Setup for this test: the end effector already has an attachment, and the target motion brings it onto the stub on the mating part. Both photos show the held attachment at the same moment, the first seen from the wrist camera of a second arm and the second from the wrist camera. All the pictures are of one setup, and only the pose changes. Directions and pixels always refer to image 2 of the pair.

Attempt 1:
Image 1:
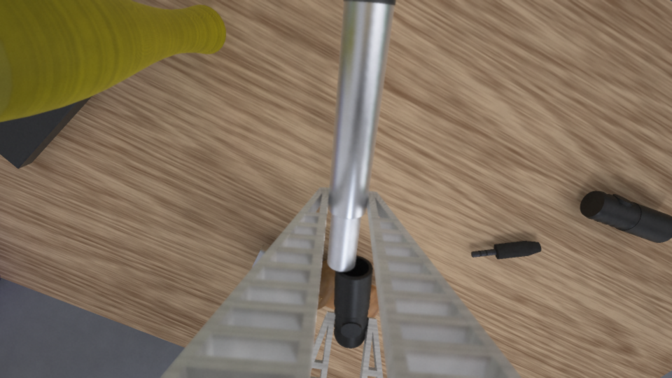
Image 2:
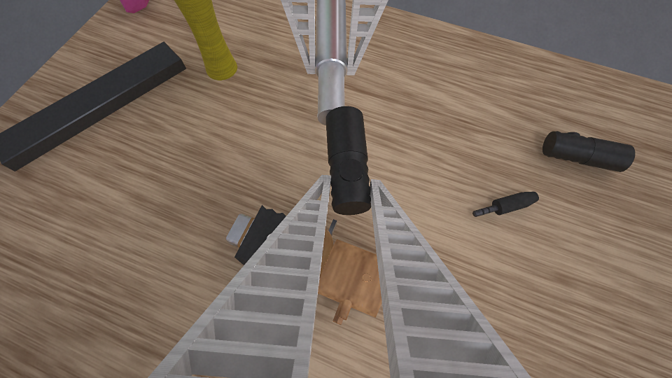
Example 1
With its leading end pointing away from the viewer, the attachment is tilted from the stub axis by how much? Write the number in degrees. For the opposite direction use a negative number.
0
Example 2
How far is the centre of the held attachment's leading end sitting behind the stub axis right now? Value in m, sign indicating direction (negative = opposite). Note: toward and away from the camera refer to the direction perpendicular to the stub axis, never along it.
-0.0011
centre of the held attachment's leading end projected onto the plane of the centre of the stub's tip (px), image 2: [344, 116]

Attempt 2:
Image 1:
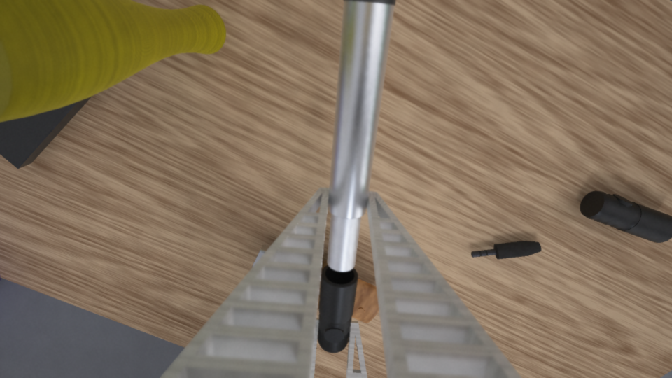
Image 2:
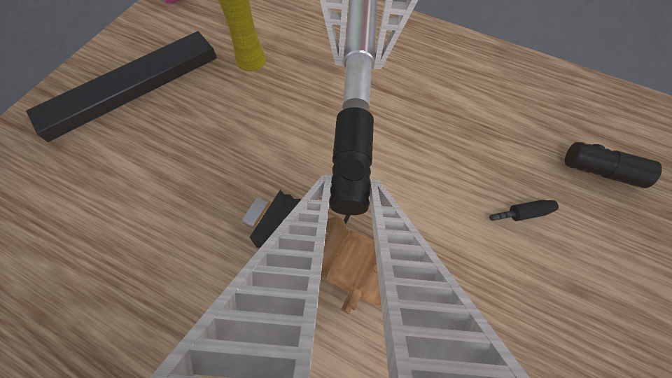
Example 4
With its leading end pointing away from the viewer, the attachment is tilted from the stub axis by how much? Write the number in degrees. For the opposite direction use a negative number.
0
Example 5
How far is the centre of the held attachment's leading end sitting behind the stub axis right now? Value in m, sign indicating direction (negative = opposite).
0.0000
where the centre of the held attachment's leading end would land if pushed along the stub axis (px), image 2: [355, 107]

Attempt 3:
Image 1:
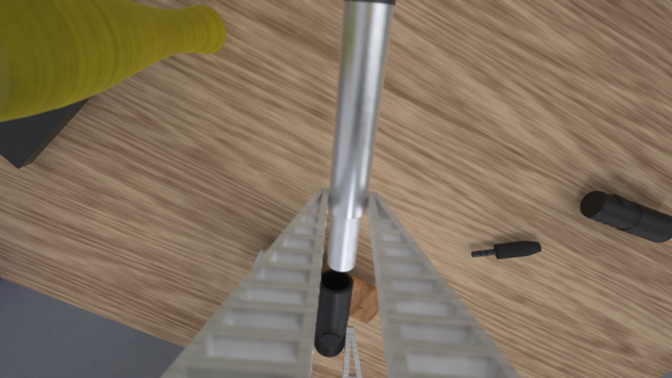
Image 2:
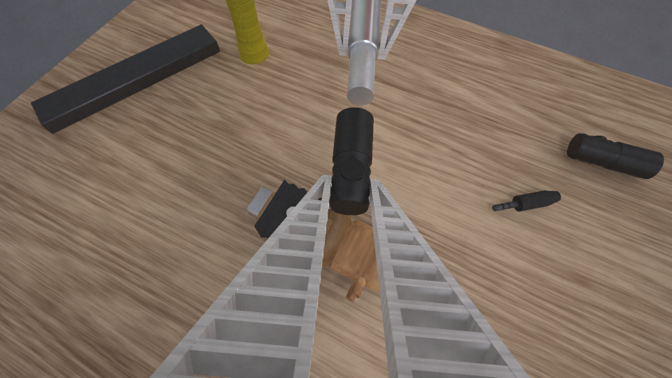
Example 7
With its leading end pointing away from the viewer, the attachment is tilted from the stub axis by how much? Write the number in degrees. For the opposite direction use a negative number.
0
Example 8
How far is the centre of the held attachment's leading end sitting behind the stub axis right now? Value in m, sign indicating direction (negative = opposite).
+0.0014
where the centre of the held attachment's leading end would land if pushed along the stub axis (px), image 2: [356, 98]
